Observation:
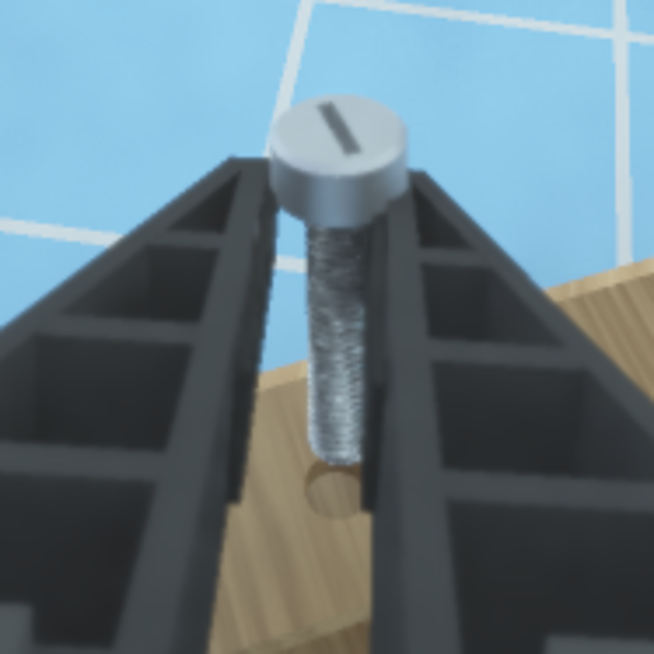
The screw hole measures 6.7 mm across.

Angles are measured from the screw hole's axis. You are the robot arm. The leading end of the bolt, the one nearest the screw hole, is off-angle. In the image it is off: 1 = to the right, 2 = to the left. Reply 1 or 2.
1
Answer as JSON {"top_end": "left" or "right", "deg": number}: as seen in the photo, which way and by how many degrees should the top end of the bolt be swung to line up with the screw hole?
{"top_end": "right", "deg": 4}
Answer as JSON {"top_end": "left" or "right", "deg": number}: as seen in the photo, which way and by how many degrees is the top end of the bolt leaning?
{"top_end": "left", "deg": 4}
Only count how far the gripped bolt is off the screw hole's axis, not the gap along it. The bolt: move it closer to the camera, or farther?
Farther
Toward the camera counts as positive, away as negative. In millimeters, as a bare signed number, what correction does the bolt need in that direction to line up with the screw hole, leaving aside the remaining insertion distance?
-1.6
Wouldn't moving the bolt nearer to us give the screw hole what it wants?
No
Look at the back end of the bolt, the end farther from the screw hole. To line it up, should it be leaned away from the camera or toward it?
Toward it
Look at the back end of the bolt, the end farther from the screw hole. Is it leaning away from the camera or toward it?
Away
